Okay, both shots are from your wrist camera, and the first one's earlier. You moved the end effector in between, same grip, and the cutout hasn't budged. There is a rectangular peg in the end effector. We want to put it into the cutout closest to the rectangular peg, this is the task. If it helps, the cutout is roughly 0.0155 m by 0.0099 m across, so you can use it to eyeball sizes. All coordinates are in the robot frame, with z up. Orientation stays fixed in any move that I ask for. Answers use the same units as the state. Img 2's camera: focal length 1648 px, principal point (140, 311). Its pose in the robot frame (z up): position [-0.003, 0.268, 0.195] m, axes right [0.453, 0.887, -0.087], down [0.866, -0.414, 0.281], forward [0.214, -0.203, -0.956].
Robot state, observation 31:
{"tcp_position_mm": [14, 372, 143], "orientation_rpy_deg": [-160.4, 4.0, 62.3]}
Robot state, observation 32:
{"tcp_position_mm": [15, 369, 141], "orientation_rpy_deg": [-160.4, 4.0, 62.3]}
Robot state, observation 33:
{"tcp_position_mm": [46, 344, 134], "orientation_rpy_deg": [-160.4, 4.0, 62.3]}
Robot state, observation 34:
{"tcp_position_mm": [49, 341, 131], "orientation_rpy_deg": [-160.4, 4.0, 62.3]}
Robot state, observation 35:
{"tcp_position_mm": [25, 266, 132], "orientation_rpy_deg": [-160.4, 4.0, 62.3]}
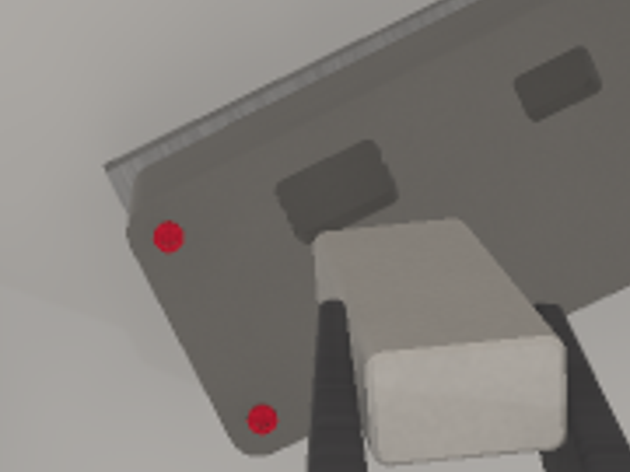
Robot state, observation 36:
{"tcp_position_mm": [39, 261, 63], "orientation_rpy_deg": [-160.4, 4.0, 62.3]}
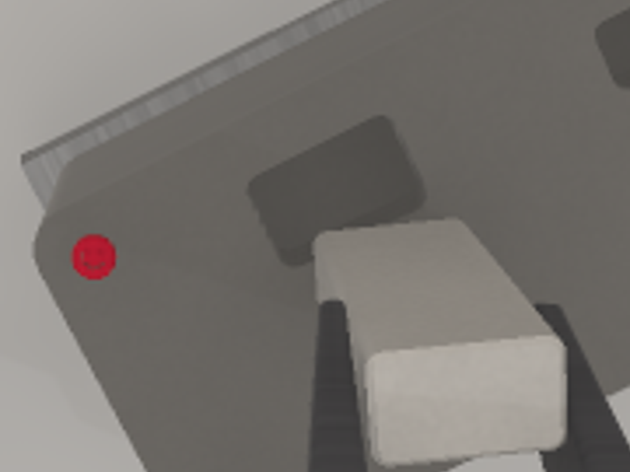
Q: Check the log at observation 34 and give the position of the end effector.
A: [49, 341, 131]
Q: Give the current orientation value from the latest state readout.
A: [-160.4, 4.0, 62.3]
